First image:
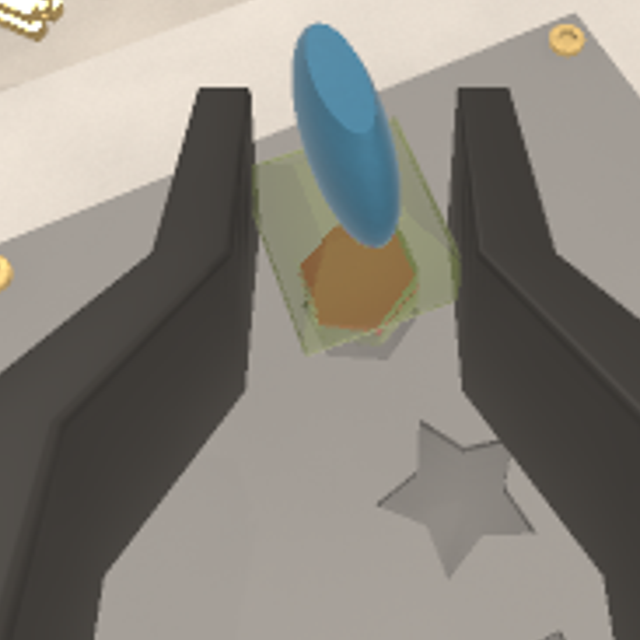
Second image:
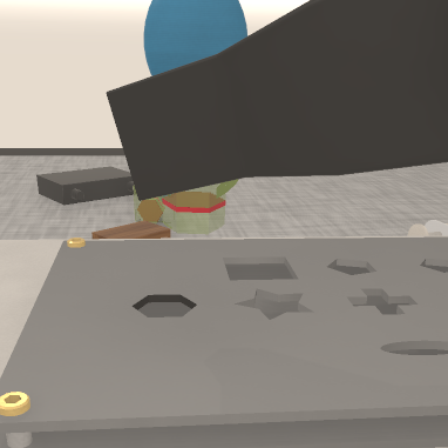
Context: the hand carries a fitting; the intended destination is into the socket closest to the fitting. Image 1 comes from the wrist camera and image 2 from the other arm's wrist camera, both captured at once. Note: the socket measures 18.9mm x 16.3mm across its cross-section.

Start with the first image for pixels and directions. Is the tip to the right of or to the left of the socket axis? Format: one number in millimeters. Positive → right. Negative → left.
-0.3
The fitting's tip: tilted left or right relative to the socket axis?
Right
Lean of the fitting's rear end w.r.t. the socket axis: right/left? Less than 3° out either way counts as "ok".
ok
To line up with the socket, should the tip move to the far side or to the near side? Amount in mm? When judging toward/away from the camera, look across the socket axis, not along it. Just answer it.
Far side, 9.2 mm
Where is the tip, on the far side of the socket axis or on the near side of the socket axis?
Near side
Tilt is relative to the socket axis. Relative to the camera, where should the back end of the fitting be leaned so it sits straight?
Away from the camera
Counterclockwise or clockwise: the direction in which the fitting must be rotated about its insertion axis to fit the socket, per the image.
counterclockwise
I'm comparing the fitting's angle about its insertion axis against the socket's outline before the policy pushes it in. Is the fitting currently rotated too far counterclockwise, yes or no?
No.
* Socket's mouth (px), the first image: (361, 310)
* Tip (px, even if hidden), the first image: (359, 296)
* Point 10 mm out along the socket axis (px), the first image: (361, 282)
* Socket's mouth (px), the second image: (164, 305)
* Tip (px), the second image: (193, 225)
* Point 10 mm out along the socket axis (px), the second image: (163, 272)
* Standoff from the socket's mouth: 24.5 mm
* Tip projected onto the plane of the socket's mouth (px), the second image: (193, 311)
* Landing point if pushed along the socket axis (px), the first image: (358, 364)
